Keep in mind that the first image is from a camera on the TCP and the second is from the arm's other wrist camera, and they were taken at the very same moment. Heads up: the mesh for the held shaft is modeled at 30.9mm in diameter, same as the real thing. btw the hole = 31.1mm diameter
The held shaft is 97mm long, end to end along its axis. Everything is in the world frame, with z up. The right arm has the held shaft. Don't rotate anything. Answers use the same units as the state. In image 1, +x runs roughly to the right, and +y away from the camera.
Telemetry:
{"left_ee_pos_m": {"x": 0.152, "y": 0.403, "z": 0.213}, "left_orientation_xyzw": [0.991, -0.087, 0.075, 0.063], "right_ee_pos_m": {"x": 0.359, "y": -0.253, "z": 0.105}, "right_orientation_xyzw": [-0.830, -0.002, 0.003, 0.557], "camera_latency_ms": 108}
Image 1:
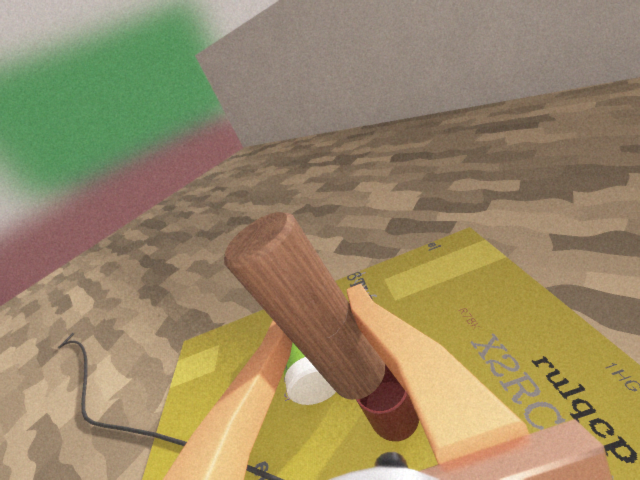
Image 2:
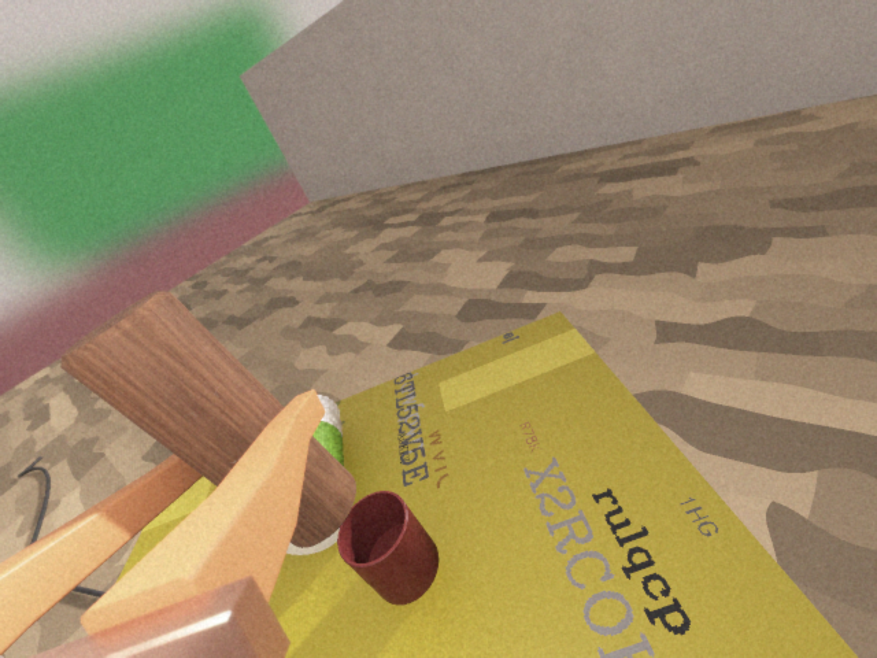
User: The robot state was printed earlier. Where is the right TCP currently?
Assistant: {"x": 0.359, "y": -0.253, "z": 0.105}
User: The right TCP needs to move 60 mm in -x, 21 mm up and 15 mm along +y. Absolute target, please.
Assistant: {"x": 0.299, "y": -0.238, "z": 0.126}
